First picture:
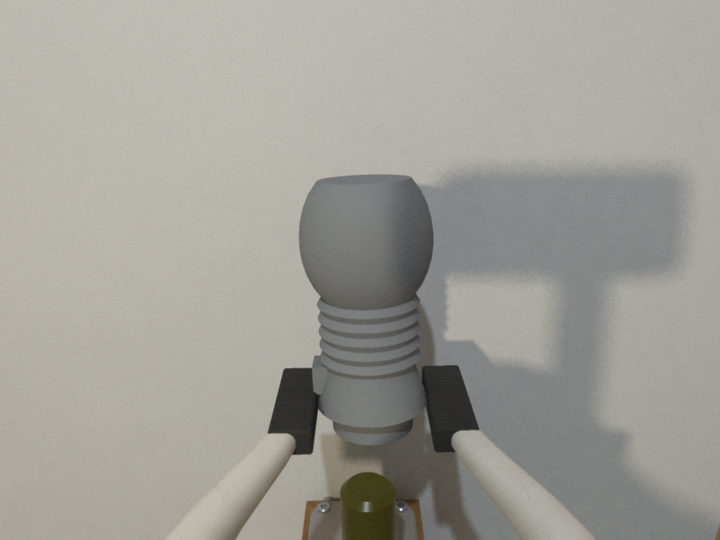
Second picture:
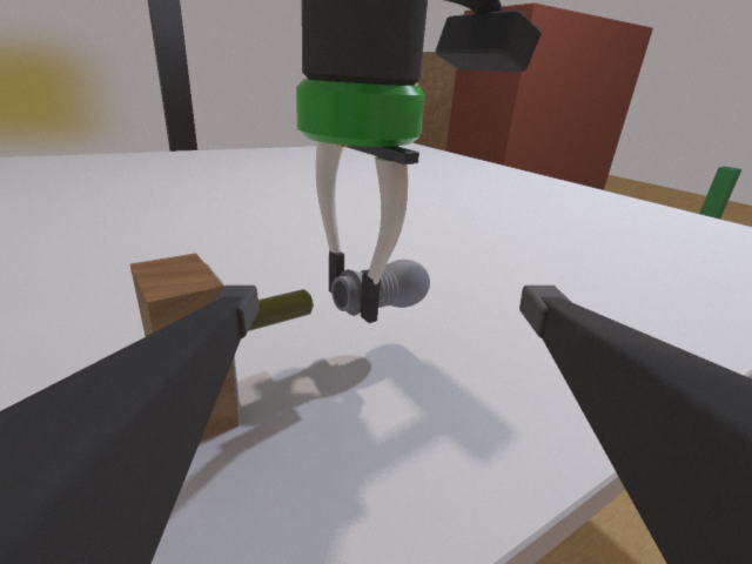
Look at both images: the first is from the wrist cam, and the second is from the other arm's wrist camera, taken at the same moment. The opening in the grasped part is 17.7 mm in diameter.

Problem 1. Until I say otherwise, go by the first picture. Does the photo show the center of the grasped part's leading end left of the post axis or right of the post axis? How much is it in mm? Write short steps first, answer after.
Leading end at (372, 424), post at (367, 486)
Gap along the axis ≈ 22.2 mm
Pushed straight on, it lands at (373, 486)
Its miss has a component of 6.2 px right
Scale that way ≈ 3.32 px/mm
Offset = 6.2 / 3.32 = 1.9 mm
Answer: right, 1.9 mm
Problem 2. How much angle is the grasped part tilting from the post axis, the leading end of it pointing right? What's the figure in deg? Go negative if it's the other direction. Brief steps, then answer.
Leading end at (372, 424)
50 mm back along its center line: (366, 255)
If it were straight, that would be at (370, 259)
The difference has a component of 3.7 px left
At about 3.82 px/mm, that's 3.7 / 3.82 = 1.0 mm
Its back end leans asin(1.0 / 50) = 1° that way, so its leading end points right
Answer: 1
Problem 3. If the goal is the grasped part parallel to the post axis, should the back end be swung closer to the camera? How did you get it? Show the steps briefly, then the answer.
If it were straight, the grasped part would be seen about 55° from end-on
It's seen about 60° from end-on
Its back end leans 60 - 55 = 5° farther from the camera, so its leading end points closer to the camera
Answer: yes
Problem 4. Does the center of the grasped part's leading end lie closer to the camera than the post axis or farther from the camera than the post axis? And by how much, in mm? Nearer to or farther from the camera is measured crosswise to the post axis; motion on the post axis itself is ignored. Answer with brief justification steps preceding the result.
The first picture: leading end at (372, 424), post at (367, 486)
The second picture: leading end at (340, 294), post at (308, 301)
Let g be the gap along the axis, d the offset away from the first picture's camera, and s the offset to the right in the first picture
s ≈ 1.9 mm
In the first picture it looks 16.6 mm out along the axis: 0.76 g + 0.65 d = 16.6
In the second picture it looks 21.0 mm out along the axis: 0.92 g - 0.21 d + 0.34 s = 21.0
Solving: g = 22.1 mm, d = -0.3 mm
Answer: closer, 0.3 mm
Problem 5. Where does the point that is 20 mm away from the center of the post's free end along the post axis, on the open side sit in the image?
(366, 430)
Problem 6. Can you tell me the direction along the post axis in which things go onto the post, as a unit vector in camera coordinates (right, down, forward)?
[0.02, 0.94, 0.33]
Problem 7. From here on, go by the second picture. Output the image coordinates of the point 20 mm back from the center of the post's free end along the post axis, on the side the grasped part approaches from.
(336, 294)
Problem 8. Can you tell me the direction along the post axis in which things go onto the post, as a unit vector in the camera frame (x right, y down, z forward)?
[-0.82, 0.21, -0.52]
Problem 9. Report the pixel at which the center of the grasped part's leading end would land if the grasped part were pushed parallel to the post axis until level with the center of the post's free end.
(310, 302)
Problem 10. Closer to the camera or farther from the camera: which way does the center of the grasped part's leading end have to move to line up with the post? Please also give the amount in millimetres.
farther, 1.7 mm
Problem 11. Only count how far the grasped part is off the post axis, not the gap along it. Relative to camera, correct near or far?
Far
